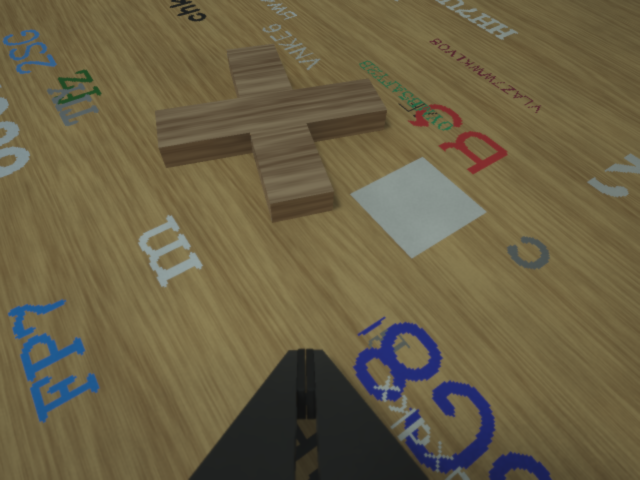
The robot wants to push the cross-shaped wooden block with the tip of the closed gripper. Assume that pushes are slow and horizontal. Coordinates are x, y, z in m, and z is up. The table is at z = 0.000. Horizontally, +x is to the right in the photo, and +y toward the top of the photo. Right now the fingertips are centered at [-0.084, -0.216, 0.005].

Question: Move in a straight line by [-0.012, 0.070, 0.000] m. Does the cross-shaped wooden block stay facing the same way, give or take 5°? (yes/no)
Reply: yes
